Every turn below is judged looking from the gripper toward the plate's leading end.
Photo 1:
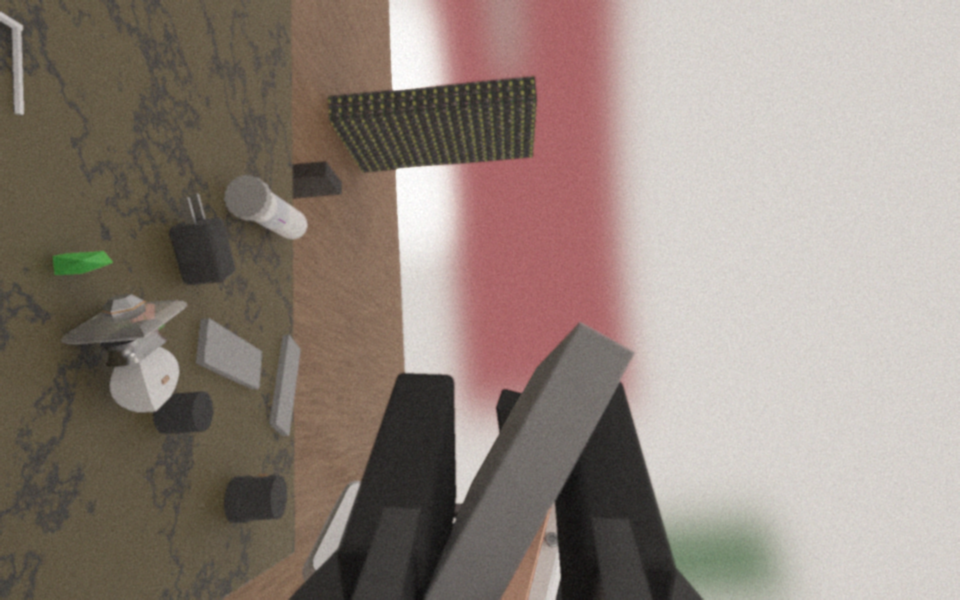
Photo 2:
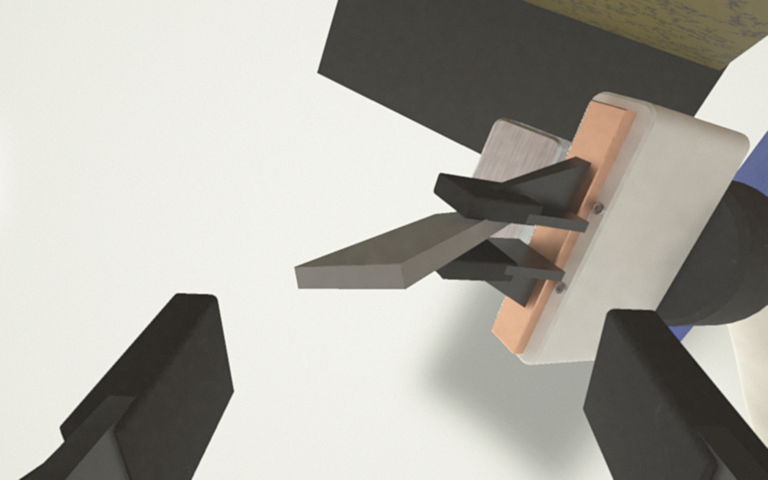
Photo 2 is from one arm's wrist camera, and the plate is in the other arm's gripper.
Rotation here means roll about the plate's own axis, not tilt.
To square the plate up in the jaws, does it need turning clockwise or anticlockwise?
anticlockwise
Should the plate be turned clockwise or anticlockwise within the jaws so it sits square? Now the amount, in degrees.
anticlockwise, 28 degrees
